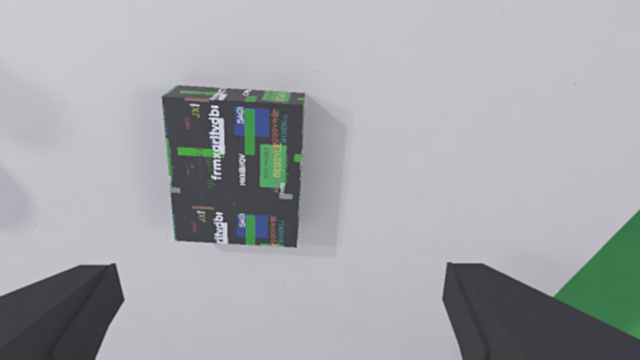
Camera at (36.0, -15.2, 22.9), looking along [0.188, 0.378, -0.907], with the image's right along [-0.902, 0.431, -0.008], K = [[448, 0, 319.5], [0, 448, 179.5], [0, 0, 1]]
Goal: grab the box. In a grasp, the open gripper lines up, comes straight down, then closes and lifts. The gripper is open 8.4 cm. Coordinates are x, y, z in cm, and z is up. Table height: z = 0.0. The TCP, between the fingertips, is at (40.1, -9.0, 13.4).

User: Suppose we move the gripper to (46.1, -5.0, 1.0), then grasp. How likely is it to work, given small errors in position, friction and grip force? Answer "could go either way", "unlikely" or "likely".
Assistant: could go either way

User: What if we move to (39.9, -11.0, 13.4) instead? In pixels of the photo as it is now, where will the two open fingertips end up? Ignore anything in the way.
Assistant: (80, 221) and (425, 219)
